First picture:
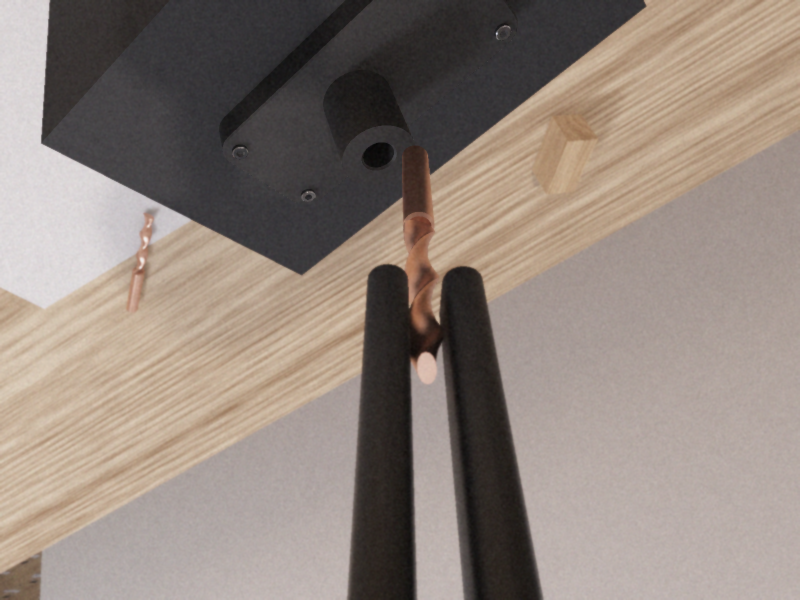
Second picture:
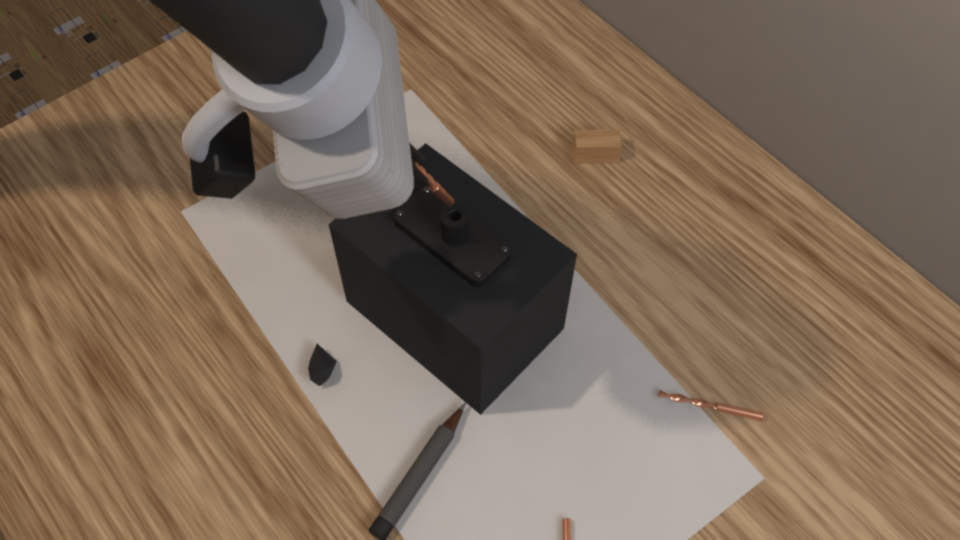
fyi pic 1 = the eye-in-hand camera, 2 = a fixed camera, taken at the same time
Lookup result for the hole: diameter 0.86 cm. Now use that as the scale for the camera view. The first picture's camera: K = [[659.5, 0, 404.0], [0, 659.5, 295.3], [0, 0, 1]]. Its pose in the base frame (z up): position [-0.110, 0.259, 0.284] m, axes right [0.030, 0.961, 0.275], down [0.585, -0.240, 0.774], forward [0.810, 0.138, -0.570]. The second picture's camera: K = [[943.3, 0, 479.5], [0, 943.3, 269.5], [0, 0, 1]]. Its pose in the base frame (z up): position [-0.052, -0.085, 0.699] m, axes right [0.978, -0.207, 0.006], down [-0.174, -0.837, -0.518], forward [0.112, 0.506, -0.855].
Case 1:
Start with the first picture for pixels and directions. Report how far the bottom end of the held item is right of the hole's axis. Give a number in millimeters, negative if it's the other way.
+8.7
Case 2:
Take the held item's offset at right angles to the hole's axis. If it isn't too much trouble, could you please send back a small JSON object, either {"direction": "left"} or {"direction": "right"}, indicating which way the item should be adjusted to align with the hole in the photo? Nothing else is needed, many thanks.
{"direction": "left"}
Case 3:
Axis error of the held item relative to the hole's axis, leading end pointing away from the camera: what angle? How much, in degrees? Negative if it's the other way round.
+22
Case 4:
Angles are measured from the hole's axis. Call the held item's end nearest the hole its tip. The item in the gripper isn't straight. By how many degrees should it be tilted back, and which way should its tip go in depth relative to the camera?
22°, tip toward the camera
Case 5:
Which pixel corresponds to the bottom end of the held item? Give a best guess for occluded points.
(414, 156)
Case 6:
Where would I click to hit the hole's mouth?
(379, 156)
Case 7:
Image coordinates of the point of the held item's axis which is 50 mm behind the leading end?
(420, 258)
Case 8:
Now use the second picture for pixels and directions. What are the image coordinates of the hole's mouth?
(454, 215)
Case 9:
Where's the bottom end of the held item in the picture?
(449, 202)
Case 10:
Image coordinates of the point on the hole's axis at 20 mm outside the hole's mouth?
(454, 198)
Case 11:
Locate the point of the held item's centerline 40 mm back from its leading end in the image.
(432, 184)
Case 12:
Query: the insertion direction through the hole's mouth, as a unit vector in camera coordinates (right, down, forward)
[-0.01, 0.52, 0.86]
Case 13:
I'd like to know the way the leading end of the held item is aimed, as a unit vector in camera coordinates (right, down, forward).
[0.25, 0.22, 0.94]
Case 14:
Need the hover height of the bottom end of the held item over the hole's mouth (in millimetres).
5.1 mm
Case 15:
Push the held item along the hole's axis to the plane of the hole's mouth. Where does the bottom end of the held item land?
(449, 206)
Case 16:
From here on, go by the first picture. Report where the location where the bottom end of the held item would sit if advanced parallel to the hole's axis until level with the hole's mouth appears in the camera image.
(409, 144)
